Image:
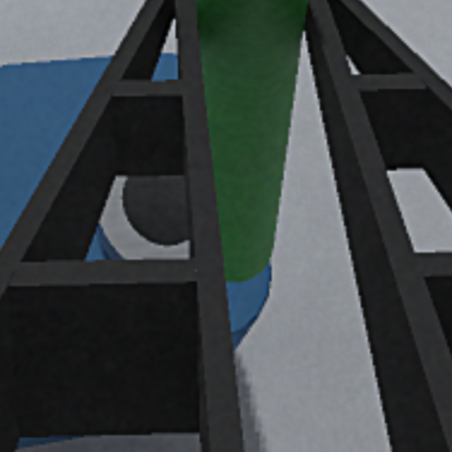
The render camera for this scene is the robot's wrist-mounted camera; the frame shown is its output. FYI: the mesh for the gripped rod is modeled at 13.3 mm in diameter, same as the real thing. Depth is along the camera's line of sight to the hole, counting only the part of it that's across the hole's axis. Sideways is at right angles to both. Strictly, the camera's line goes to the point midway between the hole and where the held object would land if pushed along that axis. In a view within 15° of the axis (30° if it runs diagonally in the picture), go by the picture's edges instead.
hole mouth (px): (163, 200)
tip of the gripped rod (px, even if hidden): (231, 241)
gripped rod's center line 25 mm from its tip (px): (236, 169)
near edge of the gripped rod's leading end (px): (218, 269)
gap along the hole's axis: 12.2 mm
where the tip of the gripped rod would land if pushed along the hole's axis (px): (212, 273)
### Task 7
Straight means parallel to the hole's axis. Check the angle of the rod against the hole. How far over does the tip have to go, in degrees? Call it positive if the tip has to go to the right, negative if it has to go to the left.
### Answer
-10.6°
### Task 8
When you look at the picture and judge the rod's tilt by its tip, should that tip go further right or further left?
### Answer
The tip should go further left.
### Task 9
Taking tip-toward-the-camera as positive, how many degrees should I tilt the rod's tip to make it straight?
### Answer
8.1 degrees
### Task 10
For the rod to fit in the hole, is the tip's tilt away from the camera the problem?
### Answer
Yes
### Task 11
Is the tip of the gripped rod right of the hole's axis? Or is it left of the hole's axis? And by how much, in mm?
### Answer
12.4 mm right
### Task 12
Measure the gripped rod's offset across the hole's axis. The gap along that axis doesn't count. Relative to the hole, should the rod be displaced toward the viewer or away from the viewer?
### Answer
Away from the viewer
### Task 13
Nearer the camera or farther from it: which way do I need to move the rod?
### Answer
Farther from it.
